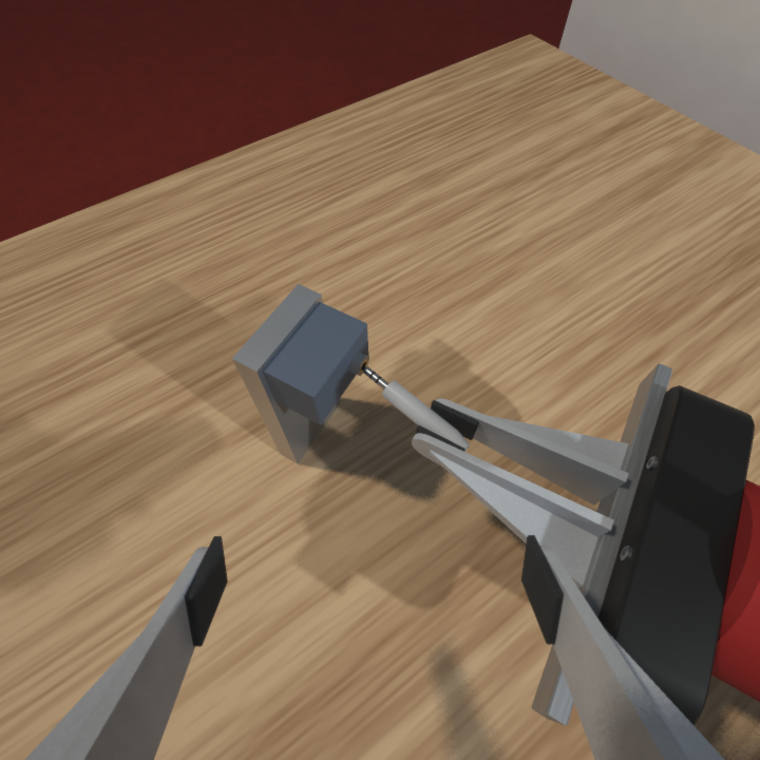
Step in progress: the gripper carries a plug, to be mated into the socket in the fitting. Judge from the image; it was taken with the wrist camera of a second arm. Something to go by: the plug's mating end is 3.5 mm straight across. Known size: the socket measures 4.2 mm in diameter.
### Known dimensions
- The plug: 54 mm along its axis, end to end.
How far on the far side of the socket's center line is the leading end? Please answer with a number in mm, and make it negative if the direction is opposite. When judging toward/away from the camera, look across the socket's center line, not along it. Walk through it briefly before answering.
Leading end at (364, 369), socket at (363, 366)
Gap along the axis ≈ 0.8 mm
Pushed straight in, it lands at (363, 368)
Its miss has a component of 0.7 px farther from the camera
Scale that way ≈ 0.72 px/mm
Offset = 0.7 / 0.72 = 1.0 mm
Answer: 1.0

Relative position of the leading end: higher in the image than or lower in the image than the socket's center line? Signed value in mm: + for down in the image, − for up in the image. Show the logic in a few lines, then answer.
Leading end at (364, 369), socket at (363, 366)
Gap along the axis ≈ 0.8 mm
Pushed straight in, it lands at (363, 368)
Its miss has a component of 2.1 px down in the image
Scale that way ≈ 2.35 px/mm
Offset = 2.1 / 2.35 = 0.9 mm
Answer: 0.9

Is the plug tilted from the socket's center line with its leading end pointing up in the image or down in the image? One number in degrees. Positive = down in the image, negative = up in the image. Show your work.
Leading end at (364, 369)
50 mm back along its center line: (457, 443)
If it were straight, that would be at (472, 421)
The difference has a component of 26.5 px down in the image
At about 2.54 px/mm, that's 26.5 / 2.54 = 10.4 mm
Its back end leans asin(10.4 / 50) = 12° that way, so its leading end points up in the image
Answer: -12

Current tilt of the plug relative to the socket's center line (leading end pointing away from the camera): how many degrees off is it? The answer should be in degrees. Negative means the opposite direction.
5

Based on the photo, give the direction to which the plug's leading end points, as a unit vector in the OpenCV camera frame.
[-0.73, -0.59, 0.34]

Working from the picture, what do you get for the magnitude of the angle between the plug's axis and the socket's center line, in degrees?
13°
